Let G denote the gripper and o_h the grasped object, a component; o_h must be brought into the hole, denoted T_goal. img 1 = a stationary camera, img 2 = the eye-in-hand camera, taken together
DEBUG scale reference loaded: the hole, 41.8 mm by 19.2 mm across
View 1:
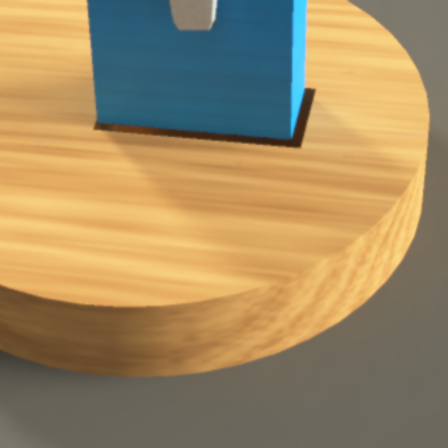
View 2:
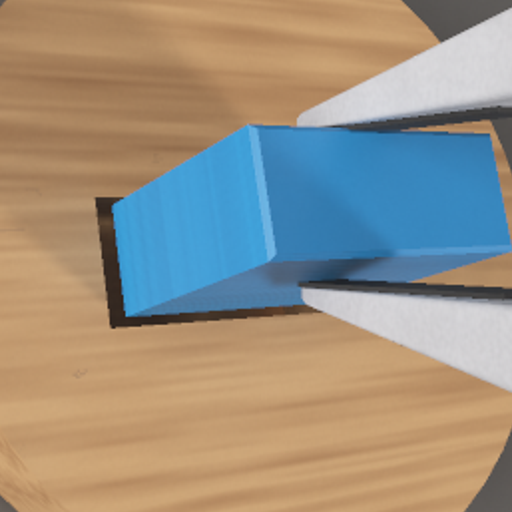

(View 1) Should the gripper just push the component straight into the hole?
Yes. It's lined up and straight, so slide it straight in.
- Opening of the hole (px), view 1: [204, 109]
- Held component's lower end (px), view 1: [200, 108]
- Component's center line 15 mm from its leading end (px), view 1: [199, 46]
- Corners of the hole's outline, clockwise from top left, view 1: [114, 72], [316, 88], [300, 148], [92, 129]
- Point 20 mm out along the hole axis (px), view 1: [202, 26]
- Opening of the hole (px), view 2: [227, 257]
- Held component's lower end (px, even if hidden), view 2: [231, 257]
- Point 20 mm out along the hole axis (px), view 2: [300, 226]
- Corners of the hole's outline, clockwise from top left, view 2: [94, 197], [326, 196], [345, 310], [110, 328]
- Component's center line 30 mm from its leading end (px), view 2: [348, 208]
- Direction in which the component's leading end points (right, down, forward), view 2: [-0.52, 0.24, 0.82]
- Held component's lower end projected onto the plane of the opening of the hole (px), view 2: [231, 257]
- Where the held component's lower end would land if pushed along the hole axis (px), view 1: [200, 108]
